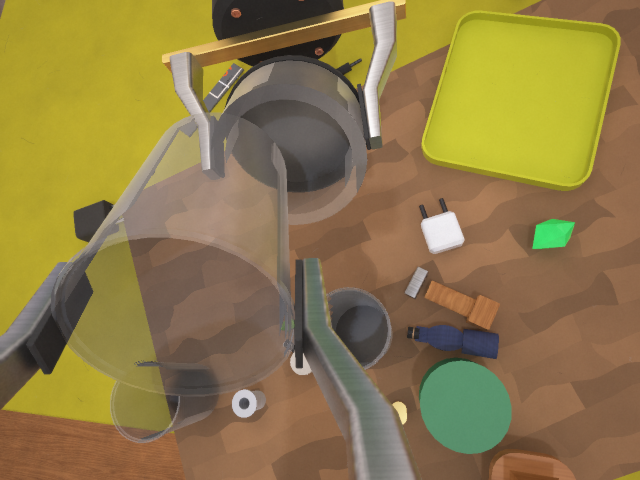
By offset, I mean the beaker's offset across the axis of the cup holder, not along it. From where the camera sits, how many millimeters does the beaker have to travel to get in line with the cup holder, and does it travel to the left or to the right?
26.1 mm, to the right
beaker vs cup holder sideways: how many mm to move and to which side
26.1 mm, right
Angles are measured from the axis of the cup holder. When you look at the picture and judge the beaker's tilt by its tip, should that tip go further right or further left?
The tip should go further right.
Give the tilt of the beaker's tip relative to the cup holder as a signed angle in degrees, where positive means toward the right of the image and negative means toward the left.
-4°
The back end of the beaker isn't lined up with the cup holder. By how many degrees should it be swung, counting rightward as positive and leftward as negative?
-4°
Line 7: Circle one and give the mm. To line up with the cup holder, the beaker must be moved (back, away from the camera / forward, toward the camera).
Back, away from the camera, 0.8 mm
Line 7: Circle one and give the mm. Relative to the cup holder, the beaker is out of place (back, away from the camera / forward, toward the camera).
Forward, toward the camera, 0.8 mm
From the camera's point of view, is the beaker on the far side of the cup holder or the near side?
The near side
